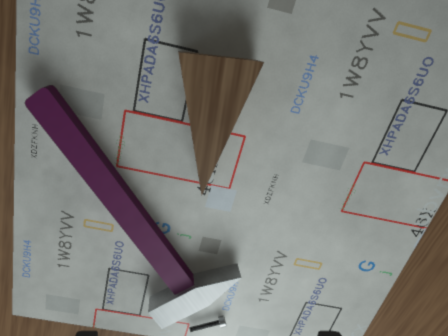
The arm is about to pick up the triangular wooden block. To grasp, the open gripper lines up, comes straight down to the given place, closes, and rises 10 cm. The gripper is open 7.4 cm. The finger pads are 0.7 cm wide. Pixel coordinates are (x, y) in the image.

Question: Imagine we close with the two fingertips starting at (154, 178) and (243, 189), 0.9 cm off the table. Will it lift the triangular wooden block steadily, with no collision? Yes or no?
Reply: Yes
